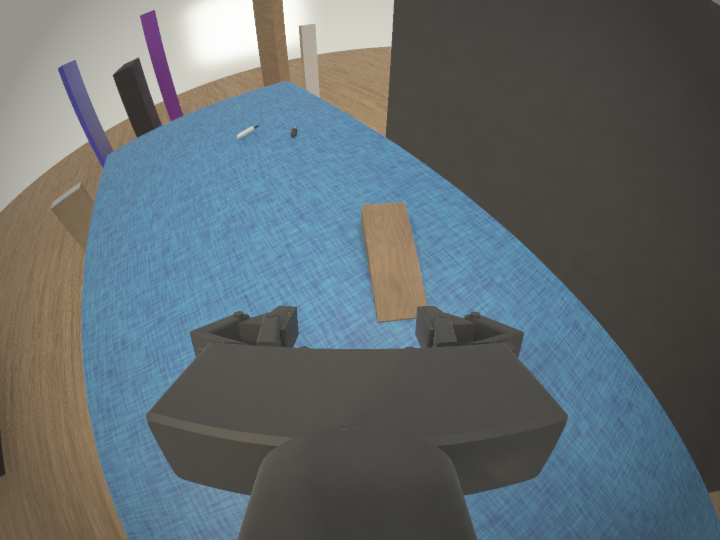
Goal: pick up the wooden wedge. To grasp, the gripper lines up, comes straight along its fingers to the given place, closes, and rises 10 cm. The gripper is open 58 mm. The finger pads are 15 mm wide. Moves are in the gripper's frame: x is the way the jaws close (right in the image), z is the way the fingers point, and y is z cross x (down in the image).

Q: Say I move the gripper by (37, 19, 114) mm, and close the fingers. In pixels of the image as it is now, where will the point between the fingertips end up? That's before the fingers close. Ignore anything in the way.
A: (398, 287)

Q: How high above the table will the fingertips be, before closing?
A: 10 mm

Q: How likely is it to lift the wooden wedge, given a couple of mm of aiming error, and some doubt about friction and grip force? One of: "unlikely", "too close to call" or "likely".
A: likely

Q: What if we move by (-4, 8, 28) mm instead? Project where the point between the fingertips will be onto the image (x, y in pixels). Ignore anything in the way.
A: (350, 314)

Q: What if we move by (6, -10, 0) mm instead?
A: (369, 302)

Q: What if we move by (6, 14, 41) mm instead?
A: (366, 314)

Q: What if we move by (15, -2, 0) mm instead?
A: (387, 317)

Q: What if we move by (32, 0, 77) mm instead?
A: (399, 278)

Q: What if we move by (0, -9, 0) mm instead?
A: (357, 303)

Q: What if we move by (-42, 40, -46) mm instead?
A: (258, 445)

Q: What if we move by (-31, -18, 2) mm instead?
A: (292, 284)
